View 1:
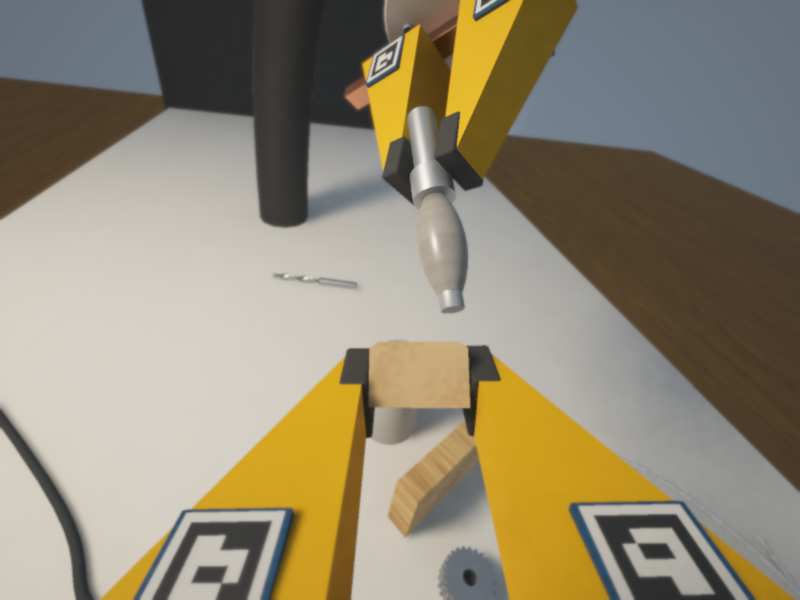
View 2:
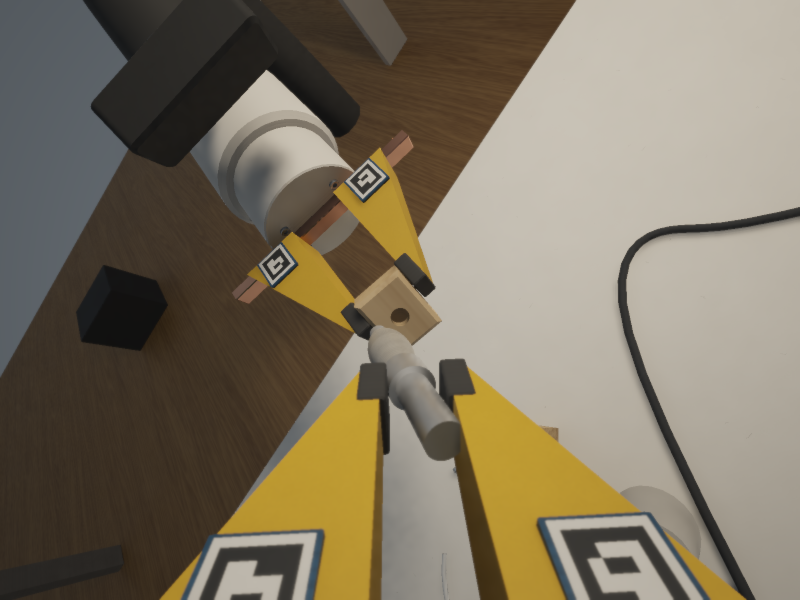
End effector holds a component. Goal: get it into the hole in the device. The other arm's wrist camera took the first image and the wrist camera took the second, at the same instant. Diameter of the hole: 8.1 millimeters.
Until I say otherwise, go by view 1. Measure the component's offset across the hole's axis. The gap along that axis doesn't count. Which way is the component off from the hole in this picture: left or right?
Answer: right
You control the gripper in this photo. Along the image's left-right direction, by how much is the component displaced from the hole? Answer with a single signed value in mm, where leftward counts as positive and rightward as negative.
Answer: -9.8 mm
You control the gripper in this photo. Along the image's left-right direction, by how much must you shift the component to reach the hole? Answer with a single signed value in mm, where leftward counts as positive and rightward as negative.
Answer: +9.8 mm
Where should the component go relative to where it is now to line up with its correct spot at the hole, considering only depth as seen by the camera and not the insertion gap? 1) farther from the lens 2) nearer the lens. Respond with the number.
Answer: 1
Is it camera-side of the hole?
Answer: Yes.
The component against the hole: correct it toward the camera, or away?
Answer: away
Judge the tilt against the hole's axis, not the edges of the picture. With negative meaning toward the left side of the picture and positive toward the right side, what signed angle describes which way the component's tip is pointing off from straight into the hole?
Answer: +7°
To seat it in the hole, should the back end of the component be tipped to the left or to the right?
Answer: right
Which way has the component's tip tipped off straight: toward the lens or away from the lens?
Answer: Toward the lens, by 6°.
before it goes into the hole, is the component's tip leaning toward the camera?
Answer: yes
